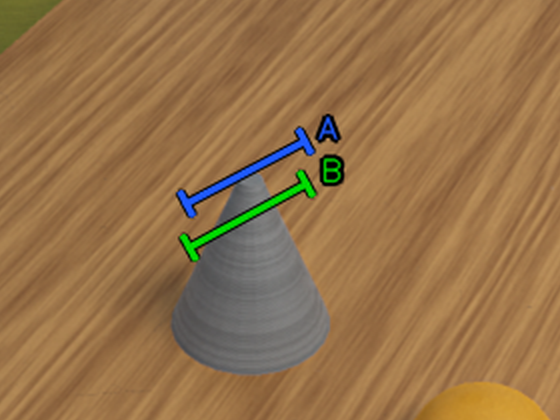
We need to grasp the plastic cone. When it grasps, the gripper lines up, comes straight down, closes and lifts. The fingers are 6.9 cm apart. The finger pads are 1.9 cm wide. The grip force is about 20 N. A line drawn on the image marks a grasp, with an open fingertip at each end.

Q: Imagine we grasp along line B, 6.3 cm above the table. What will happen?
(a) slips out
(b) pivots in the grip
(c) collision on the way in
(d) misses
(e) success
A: e
